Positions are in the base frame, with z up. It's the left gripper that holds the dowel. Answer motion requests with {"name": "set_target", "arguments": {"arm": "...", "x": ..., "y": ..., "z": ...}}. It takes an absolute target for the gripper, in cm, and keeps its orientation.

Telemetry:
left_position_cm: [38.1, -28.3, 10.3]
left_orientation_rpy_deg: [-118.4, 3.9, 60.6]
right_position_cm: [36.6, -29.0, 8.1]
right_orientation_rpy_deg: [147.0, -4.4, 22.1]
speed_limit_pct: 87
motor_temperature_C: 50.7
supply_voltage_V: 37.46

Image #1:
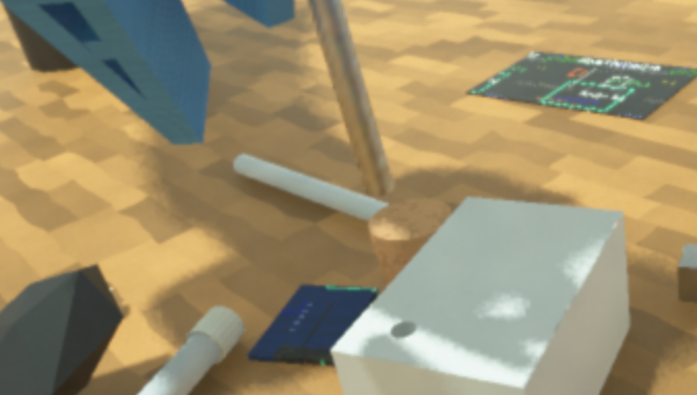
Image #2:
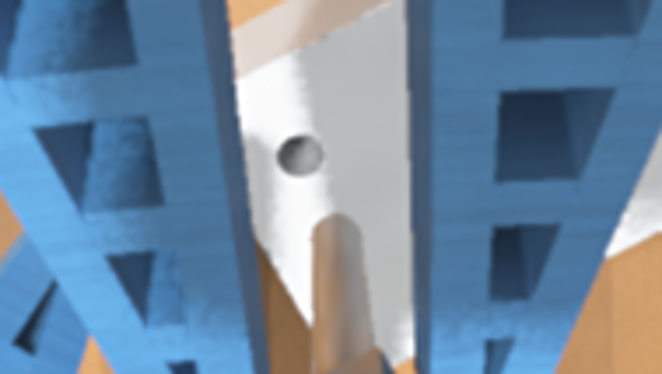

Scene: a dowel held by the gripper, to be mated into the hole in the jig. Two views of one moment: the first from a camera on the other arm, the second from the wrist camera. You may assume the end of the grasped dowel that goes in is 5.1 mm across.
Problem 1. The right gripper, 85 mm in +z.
{"name": "set_target", "arguments": {"arm": "right", "x": 36.6, "y": -29.0, "z": 16.6}}
